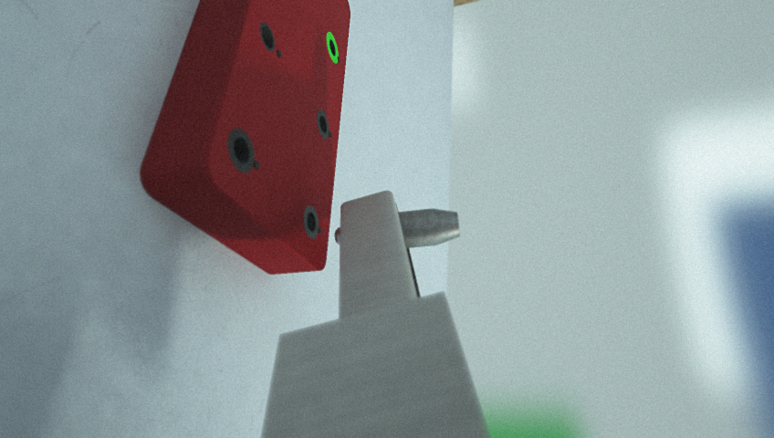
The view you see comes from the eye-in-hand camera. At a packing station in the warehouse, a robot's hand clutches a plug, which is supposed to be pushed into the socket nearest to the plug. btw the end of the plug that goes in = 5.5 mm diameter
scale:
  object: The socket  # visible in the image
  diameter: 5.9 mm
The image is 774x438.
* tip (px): (336, 236)
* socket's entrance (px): (311, 222)
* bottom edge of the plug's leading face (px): (337, 243)
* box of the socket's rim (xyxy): [306, 212, 315, 232]
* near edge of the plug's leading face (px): (334, 237)
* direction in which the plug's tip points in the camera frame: [-0.98, 0.11, 0.19]
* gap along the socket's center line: 6.0 mm
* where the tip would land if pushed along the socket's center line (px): (318, 238)
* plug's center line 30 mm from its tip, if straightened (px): (435, 226)

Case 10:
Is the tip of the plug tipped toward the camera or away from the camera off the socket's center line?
toward

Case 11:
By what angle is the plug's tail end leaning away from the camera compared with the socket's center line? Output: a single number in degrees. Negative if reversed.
4.2

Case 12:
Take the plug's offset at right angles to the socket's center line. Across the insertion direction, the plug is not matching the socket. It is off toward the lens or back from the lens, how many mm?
Back from the lens, 3.7 mm.

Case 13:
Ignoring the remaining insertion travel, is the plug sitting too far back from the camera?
Yes.
